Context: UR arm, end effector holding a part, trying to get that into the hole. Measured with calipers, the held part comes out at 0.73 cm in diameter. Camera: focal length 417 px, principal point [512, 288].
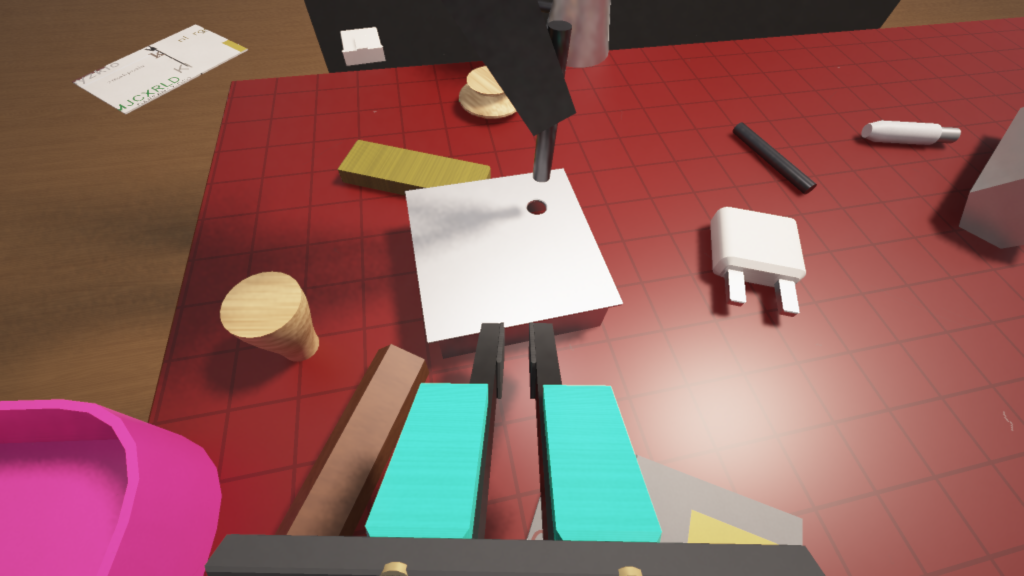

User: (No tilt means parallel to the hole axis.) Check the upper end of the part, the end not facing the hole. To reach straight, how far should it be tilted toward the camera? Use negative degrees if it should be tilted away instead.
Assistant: 4°

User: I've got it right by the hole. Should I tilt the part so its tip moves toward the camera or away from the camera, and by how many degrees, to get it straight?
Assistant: Tip away from the camera, 4°
